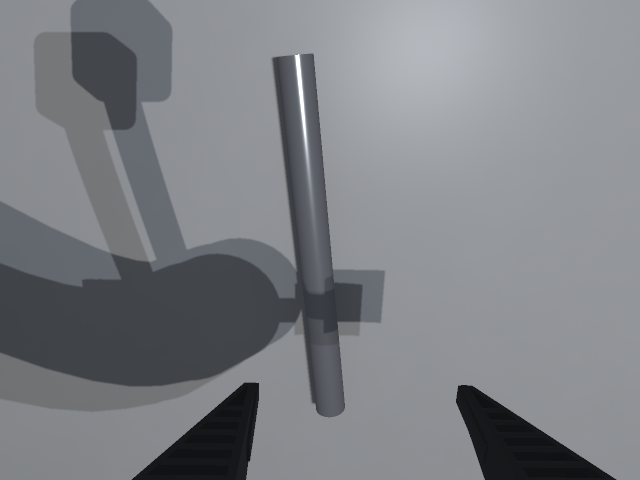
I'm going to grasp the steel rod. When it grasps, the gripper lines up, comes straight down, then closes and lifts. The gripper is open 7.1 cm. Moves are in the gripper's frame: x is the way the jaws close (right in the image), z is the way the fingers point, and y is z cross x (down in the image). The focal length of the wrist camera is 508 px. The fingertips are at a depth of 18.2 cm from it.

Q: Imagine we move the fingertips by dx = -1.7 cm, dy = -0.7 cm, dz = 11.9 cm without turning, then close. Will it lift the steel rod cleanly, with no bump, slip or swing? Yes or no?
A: No

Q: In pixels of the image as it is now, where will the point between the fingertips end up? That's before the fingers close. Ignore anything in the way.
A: (310, 252)

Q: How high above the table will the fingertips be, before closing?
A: 1.6 cm
